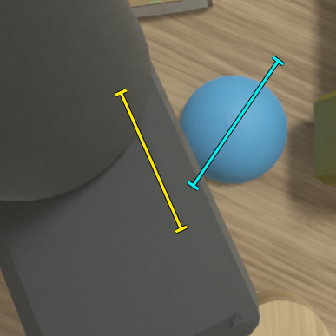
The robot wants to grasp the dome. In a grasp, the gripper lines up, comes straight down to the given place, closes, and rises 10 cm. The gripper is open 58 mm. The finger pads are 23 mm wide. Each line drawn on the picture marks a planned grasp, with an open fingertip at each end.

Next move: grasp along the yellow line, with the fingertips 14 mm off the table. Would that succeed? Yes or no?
No
